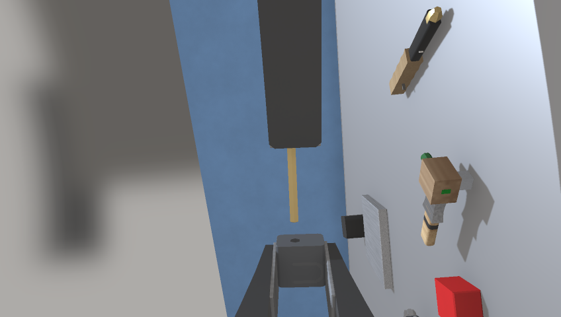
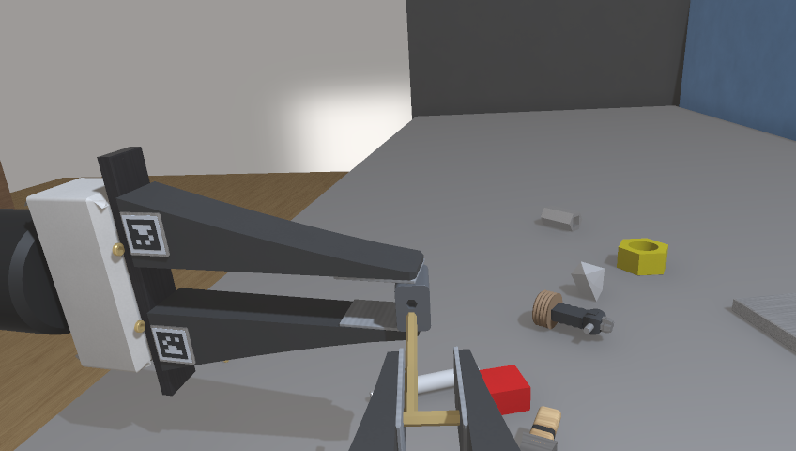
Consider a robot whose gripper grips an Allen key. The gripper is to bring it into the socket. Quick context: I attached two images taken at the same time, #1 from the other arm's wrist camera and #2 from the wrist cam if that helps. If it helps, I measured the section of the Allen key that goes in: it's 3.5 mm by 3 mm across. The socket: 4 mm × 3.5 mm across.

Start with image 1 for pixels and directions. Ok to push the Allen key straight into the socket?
Yes. It's lined up and straight, so guide it straight in.
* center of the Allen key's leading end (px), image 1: (294, 221)
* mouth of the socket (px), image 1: (295, 240)
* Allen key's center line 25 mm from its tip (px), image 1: (291, 155)
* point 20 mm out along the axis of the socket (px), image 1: (293, 188)
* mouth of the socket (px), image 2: (411, 304)
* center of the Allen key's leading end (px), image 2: (411, 316)
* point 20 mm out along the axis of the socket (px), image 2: (411, 337)
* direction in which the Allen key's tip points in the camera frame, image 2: [0.03, -0.36, 0.93]
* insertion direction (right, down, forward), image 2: [0.03, -0.36, 0.93]
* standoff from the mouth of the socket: 7.6 mm
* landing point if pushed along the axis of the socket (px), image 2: (411, 304)
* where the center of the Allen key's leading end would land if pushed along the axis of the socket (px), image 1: (295, 240)
